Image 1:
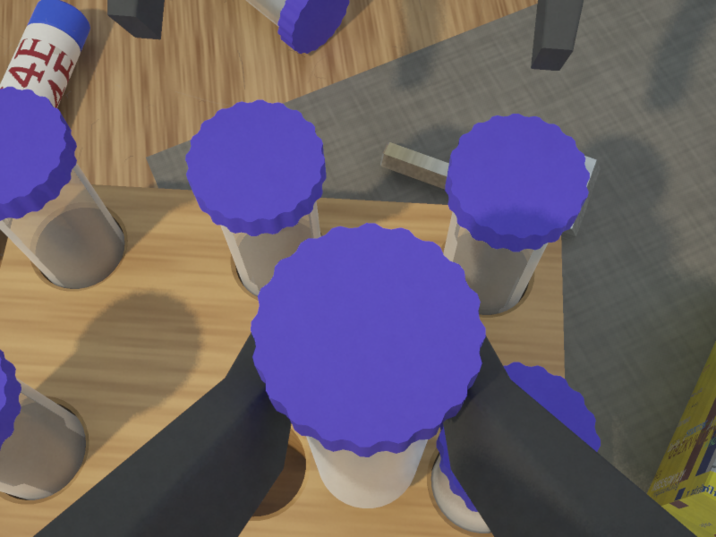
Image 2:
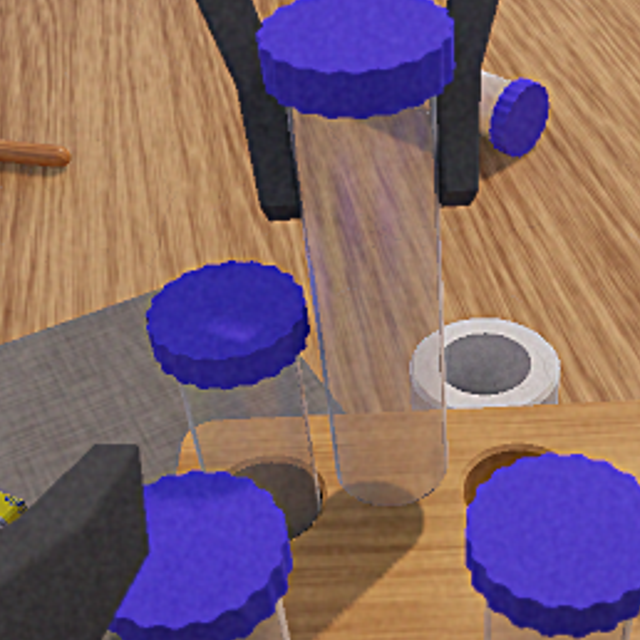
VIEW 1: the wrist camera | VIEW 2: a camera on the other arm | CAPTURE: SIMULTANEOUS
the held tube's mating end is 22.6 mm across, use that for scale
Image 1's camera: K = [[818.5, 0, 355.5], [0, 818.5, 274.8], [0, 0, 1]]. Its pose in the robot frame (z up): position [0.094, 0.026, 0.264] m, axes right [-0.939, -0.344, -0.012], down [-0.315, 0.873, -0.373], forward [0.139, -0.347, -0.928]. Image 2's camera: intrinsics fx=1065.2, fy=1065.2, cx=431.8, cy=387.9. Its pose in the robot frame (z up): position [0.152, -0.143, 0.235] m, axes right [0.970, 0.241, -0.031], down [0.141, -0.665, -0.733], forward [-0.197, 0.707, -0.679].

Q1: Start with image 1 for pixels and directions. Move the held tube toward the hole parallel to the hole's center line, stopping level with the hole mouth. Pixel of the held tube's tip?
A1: (367, 464)

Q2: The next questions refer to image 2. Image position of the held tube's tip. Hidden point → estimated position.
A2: (391, 467)

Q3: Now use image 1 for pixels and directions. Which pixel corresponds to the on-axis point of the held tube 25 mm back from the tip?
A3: (367, 435)

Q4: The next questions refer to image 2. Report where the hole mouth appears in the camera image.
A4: (519, 487)

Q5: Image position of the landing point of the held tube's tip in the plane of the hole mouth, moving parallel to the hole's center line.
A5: (394, 500)

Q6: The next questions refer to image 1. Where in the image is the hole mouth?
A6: (256, 464)

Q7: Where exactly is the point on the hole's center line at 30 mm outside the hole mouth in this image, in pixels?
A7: (237, 441)

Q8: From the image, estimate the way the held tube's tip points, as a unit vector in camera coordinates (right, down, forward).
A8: [0.01, 0.37, 0.93]

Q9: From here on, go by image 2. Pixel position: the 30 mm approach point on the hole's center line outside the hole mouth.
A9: (523, 381)

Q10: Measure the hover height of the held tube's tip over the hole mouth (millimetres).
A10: 10.0

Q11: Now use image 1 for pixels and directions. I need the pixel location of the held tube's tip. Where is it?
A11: (367, 457)
